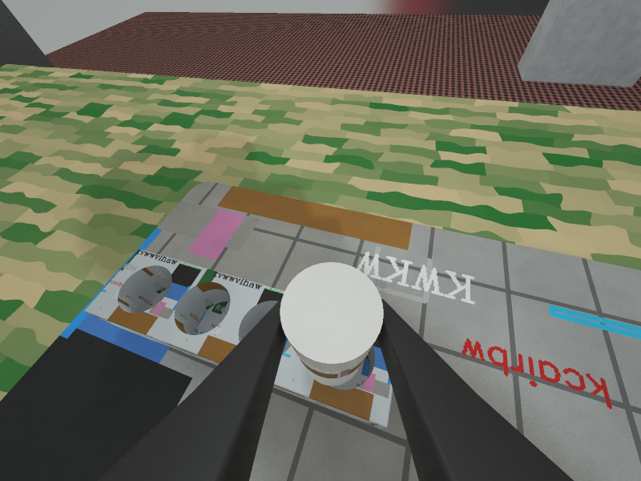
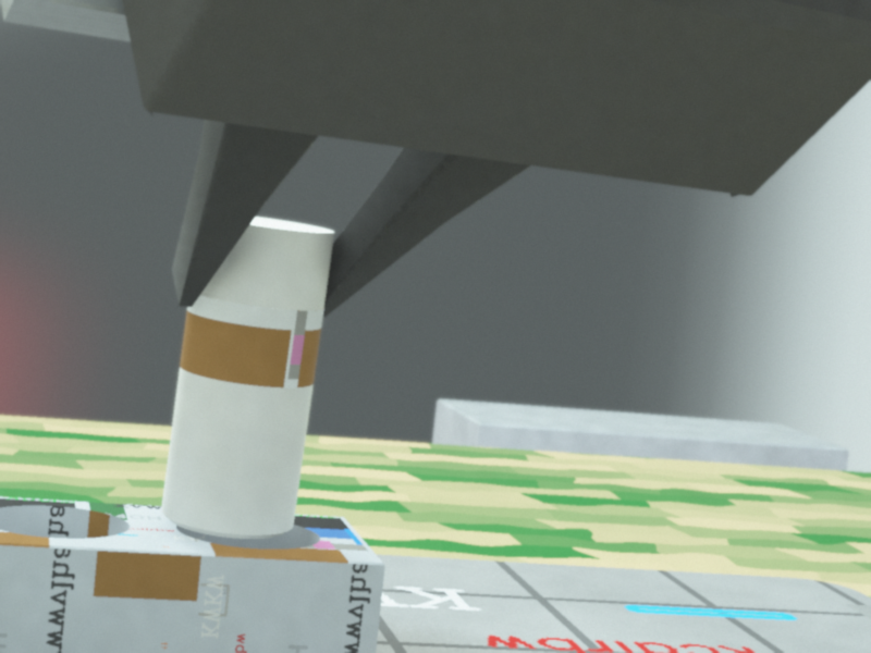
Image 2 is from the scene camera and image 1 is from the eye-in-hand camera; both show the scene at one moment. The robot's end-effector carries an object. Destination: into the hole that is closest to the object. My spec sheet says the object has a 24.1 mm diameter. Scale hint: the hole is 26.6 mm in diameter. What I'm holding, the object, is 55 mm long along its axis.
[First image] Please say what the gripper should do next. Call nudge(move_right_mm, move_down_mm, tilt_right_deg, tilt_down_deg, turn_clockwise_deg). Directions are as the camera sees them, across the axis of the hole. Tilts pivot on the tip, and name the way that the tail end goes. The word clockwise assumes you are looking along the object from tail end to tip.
nudge(4.6, -0.1, -1, -2, 0)
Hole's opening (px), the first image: [343, 353]
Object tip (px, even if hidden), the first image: [331, 352]
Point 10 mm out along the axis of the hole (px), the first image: [343, 347]
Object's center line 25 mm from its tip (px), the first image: [331, 338]
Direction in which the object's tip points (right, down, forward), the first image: [0.04, 0.56, 0.83]
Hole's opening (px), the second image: [248, 532]
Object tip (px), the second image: [226, 522]
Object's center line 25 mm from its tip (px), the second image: [244, 388]
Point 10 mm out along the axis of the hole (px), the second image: [253, 478]
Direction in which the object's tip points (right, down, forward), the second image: [-0.14, 0.98, 0.11]
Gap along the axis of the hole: 1.9 mm
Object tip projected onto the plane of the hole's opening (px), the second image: [225, 532]
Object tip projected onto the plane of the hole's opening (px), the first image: [331, 353]
